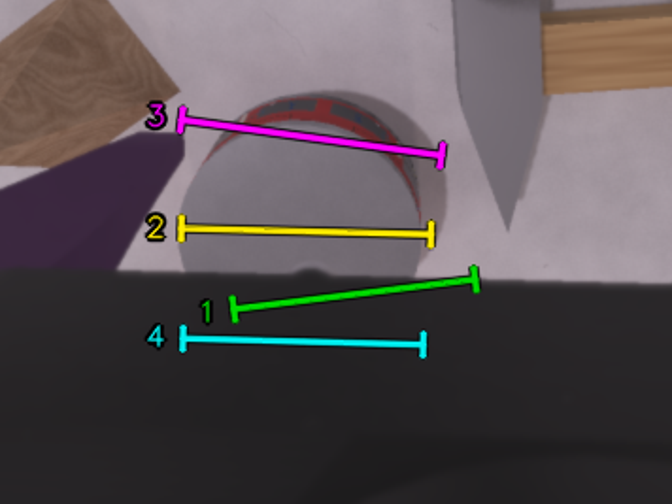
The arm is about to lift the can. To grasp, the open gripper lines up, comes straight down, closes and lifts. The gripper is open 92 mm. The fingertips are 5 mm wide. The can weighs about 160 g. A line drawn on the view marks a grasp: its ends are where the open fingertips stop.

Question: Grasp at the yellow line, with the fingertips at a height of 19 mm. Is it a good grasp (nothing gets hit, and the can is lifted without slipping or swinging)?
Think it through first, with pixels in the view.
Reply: Open fingertips: (181, 228) and (431, 234)
Way in: clear.
The fingers overlap it by 16 mm from their tips.
Width at the pads: 84 mm
Once gripped, the pads press on it head-on.
Weight: about 160 g
Center of mass: (304, 217), 5 mm horizontally from the middle of where it's gripped
The pads can hold that.
Answer: Yes
